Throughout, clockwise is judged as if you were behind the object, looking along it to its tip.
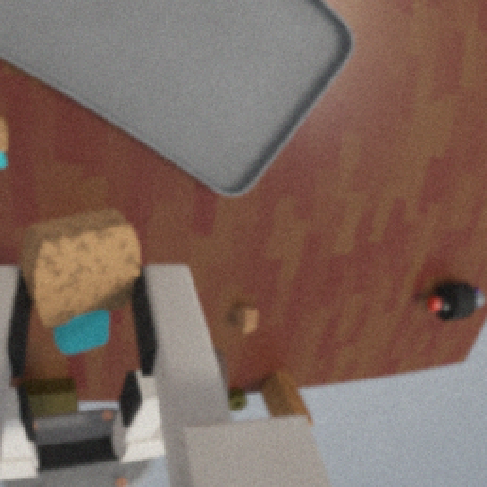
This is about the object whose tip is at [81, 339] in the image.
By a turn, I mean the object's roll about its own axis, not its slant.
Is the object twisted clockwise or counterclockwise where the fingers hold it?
counterclockwise
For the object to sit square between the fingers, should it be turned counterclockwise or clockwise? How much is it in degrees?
clockwise, 21.9°
